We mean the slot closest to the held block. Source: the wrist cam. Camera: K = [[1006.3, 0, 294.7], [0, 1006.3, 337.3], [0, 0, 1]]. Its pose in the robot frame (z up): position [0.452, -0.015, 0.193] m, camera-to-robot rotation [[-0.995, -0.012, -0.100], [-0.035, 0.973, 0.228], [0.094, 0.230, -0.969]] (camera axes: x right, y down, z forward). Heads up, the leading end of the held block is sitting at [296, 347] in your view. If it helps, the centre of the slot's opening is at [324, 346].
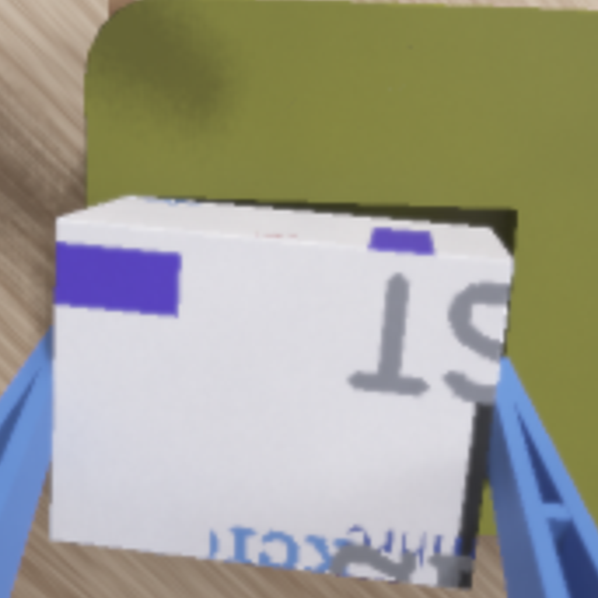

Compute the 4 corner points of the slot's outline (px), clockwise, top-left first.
[141, 196], [518, 209], [494, 487], [141, 476]
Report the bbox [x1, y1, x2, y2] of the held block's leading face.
[119, 195, 490, 493]
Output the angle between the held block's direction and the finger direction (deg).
24°
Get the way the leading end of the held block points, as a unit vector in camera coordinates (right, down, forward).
[0.11, -0.22, 0.97]
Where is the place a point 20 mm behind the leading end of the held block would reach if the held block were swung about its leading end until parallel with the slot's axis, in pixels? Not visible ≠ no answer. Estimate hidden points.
[297, 383]
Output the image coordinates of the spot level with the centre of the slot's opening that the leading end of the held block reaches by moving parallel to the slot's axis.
[295, 339]
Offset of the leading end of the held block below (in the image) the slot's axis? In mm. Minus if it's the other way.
-1.2
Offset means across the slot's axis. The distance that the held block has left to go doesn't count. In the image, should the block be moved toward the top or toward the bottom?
Bottom
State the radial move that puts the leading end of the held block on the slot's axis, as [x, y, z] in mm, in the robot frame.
[-4.5, 1.1, 0.4]
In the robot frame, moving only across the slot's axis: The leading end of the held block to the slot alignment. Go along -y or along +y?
+y
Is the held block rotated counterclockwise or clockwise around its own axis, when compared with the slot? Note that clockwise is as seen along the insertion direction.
Clockwise
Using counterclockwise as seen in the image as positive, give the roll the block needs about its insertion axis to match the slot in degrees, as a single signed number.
2
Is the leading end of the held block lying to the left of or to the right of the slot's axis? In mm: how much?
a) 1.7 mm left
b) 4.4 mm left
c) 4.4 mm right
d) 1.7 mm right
b
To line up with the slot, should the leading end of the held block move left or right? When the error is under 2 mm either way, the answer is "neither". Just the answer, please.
Right
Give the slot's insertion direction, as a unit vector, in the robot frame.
[-0.09, 0.00, -1.00]
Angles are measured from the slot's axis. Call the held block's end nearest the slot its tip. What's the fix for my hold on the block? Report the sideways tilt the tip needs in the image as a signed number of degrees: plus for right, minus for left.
-6°
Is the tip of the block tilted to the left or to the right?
The tip is tilted to the right.
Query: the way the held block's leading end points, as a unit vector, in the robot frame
[-0.20, 0.00, -0.98]
